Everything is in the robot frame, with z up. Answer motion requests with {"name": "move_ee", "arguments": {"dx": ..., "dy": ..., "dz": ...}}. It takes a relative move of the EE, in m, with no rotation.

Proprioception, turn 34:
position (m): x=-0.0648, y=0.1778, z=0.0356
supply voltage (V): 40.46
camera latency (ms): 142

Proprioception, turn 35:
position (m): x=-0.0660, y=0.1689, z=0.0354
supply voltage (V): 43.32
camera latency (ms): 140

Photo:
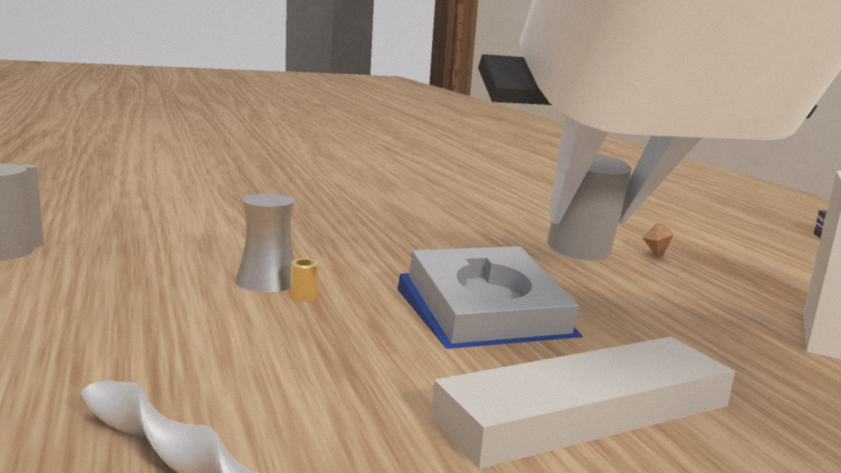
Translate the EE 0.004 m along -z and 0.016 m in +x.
{"name": "move_ee", "arguments": {"dx": 0.0160, "dy": 0.0000, "dz": -0.0040}}
